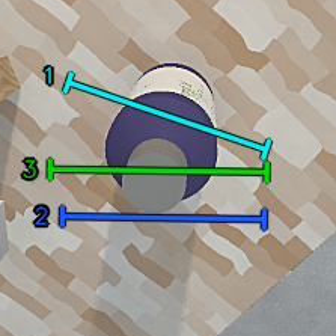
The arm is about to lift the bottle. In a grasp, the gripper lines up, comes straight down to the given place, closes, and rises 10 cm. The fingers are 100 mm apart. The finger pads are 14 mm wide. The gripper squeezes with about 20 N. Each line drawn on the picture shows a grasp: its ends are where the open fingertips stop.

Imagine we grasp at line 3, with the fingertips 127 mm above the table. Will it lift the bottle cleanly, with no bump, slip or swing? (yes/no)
yes
